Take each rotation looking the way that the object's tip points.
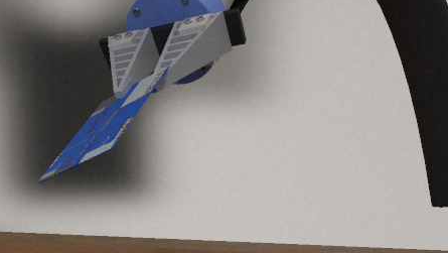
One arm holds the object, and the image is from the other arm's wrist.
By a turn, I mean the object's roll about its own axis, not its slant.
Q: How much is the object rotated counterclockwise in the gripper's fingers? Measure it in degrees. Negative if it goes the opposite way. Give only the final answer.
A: -17
